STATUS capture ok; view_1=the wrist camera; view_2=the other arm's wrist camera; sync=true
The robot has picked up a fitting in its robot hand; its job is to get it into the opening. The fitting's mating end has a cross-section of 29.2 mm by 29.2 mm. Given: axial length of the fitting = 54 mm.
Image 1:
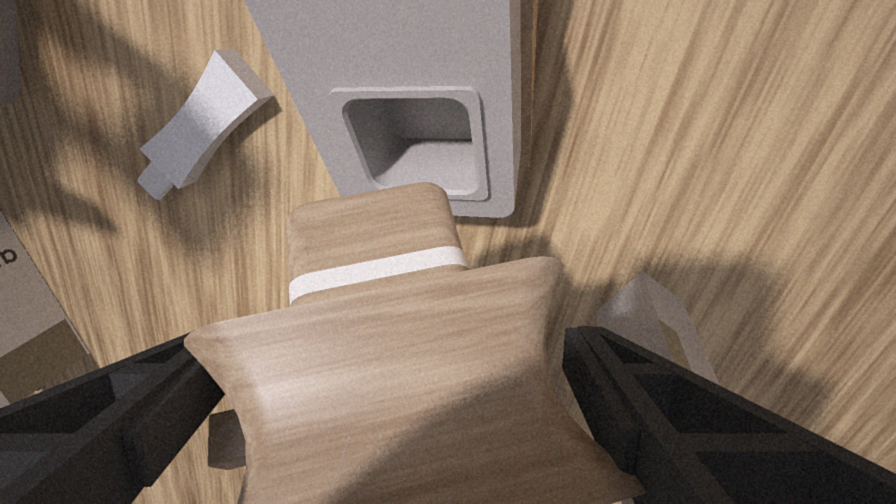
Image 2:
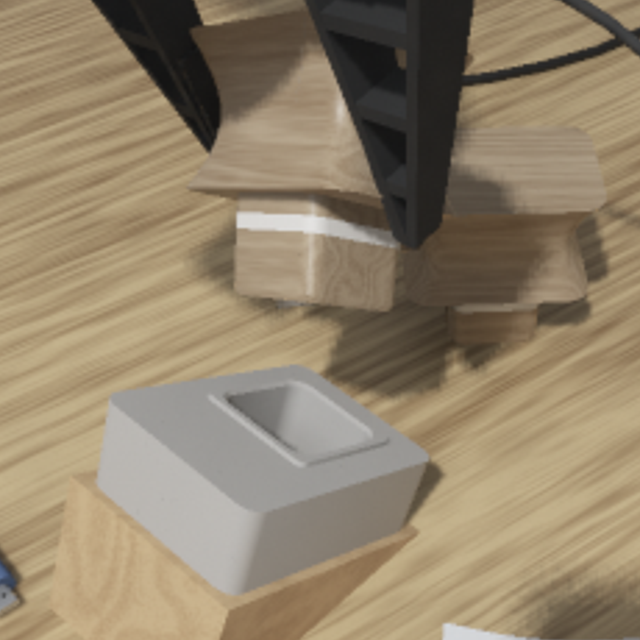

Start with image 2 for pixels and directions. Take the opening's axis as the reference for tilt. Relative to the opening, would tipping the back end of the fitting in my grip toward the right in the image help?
Yes
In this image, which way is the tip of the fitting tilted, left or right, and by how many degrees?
Right, 12.7 degrees
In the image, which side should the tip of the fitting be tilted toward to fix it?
Left
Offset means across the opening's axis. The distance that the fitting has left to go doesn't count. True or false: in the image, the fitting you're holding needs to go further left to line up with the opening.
False
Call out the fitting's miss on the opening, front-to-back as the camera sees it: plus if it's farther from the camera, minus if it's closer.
-6 mm
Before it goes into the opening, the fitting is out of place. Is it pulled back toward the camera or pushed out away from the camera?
Pulled back
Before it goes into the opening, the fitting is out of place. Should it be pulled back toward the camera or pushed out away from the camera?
Pushed out
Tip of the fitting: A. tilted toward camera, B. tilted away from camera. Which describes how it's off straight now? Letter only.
A
